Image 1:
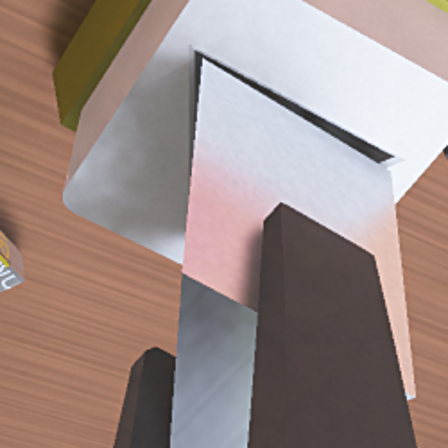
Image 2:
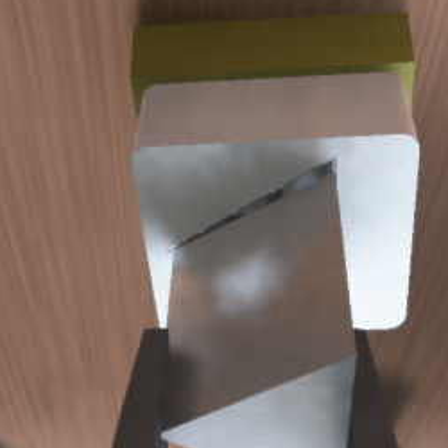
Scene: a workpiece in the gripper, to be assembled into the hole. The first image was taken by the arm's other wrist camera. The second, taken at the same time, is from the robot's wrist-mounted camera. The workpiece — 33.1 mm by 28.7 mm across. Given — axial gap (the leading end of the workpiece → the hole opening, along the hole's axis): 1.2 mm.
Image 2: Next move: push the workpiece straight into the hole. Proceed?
Not yet. Twist the workpiece 3.3 degrees anticlockwise, as seen from its back end. Then guide it straight in.
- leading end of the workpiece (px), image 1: [260, 161]
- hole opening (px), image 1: [261, 155]
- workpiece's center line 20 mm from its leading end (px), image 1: [258, 248]
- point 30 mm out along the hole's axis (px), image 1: [257, 290]
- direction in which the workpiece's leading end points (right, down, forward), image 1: [0.04, -0.61, 0.79]
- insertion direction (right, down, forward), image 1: [0.04, -0.61, 0.79]
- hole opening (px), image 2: [278, 245]
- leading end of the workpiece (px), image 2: [277, 250]
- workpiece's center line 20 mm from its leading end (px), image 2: [279, 322]
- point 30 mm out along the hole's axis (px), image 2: [282, 358]
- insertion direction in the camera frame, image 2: [0.00, -0.72, 0.70]
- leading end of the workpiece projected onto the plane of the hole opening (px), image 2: [277, 246]
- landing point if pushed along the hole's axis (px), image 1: [261, 156]
